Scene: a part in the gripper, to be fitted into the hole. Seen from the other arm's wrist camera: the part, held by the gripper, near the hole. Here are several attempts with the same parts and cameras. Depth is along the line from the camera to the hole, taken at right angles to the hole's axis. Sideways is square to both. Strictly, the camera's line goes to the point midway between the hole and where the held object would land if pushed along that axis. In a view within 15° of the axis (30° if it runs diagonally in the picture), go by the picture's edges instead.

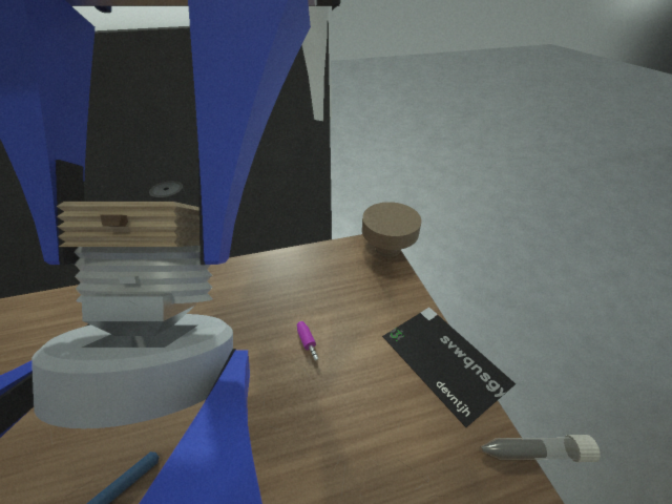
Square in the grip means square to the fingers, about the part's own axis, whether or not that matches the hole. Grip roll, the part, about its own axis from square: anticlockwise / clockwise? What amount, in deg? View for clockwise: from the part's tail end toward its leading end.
0°
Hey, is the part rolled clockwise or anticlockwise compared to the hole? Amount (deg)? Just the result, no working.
0°
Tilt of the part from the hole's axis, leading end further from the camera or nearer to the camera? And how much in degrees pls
0°
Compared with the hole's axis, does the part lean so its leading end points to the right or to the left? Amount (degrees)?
0°

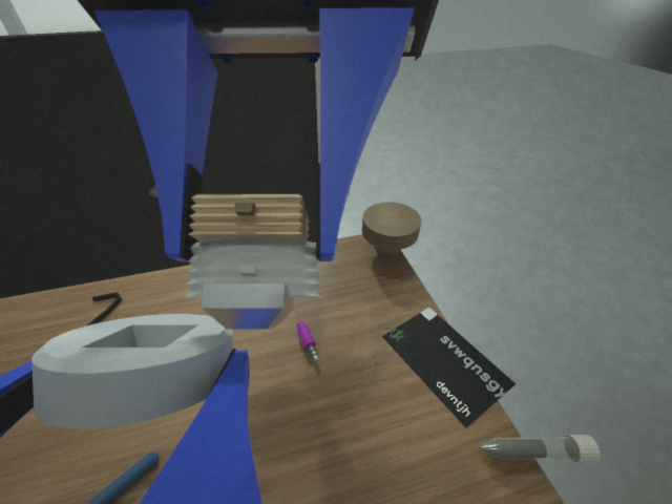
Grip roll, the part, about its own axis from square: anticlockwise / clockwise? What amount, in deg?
0°
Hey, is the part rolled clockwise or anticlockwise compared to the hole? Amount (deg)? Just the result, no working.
0°
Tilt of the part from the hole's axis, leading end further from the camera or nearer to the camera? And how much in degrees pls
13° nearer
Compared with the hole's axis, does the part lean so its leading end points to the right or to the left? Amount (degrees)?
5° left

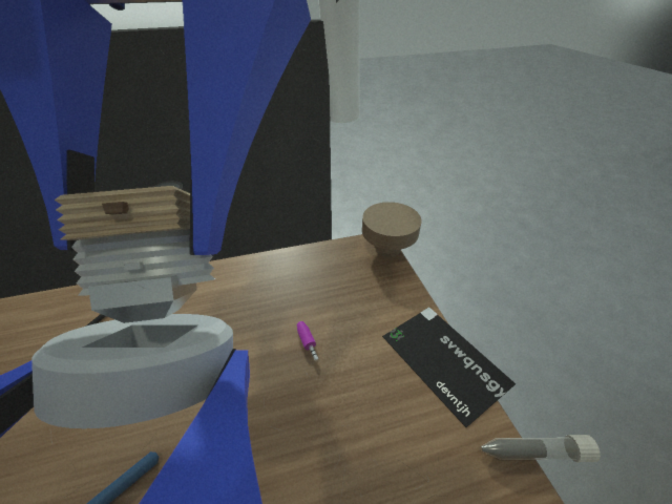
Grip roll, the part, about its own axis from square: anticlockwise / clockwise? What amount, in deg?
11° anticlockwise
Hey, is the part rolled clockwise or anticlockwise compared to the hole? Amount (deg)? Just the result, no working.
6° anticlockwise
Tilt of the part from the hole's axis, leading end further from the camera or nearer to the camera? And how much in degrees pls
3° nearer
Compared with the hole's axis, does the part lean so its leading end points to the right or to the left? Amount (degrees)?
5° right

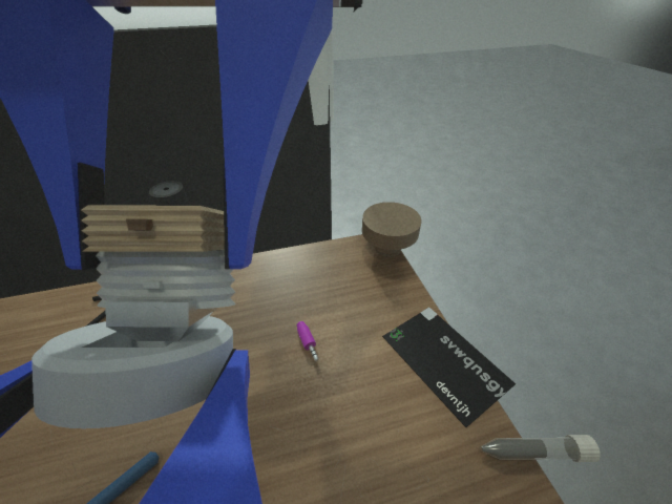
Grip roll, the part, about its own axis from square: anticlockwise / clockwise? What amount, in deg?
0°
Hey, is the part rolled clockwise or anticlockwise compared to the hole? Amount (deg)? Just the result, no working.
0°
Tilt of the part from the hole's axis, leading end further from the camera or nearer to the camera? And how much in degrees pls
0°
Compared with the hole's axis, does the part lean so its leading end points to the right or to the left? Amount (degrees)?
0°

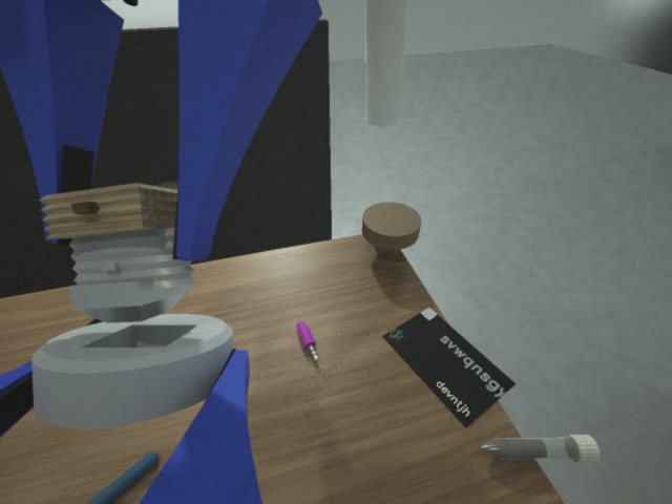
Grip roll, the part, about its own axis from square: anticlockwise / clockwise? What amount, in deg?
1° anticlockwise
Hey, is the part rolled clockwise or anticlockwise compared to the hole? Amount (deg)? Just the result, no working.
11° clockwise
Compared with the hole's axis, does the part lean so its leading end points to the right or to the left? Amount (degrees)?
5° right

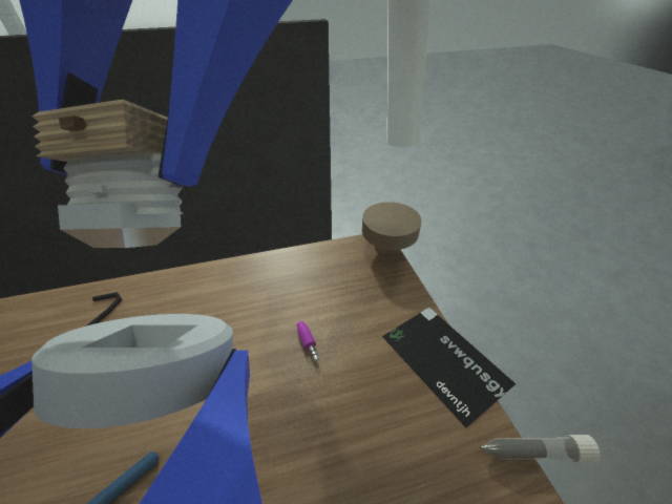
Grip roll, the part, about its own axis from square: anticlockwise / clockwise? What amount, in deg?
1° anticlockwise
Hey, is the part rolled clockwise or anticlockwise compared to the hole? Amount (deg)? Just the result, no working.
16° clockwise
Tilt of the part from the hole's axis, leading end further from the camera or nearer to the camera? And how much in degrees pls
1° further
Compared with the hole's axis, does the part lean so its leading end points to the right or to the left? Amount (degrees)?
2° right

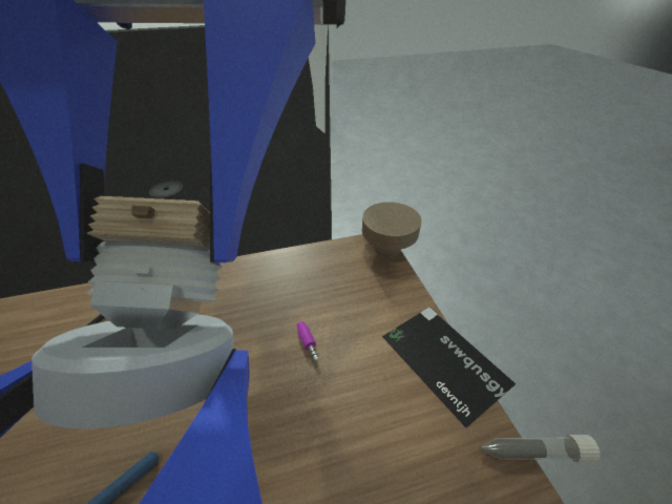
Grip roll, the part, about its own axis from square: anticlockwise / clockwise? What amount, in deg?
0°
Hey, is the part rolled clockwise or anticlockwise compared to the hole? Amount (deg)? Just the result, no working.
0°
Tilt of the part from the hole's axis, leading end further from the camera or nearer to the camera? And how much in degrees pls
13° nearer
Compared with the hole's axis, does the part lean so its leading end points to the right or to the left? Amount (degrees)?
10° left

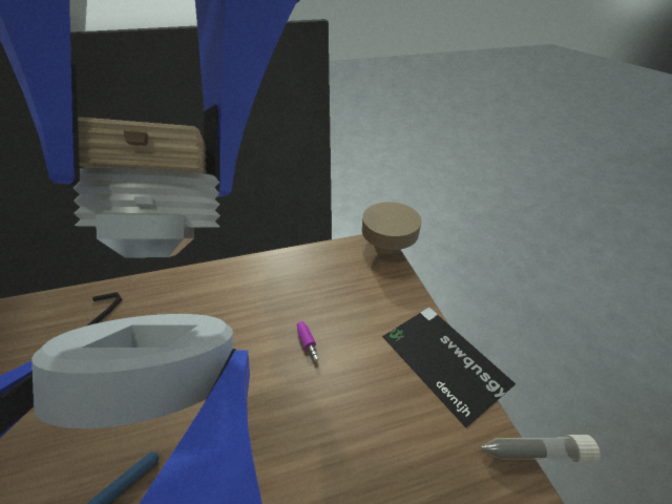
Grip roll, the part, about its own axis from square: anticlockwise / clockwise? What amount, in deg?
29° clockwise
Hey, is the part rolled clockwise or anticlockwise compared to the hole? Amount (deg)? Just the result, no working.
15° anticlockwise
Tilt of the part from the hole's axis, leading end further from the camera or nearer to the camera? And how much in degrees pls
0°
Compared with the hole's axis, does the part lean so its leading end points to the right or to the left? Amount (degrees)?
0°
